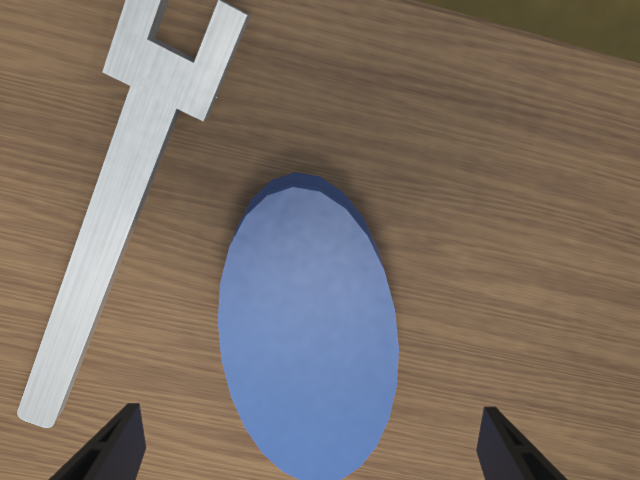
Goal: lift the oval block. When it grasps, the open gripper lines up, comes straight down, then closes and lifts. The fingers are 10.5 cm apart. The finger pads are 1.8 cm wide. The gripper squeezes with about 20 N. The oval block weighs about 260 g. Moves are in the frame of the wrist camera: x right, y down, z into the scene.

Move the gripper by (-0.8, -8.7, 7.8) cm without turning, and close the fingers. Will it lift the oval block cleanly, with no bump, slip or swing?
No.

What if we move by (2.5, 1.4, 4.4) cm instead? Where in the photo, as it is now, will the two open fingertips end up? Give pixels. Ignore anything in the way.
(245, 419) and (508, 422)

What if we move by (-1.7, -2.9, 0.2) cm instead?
(92, 331) and (425, 334)
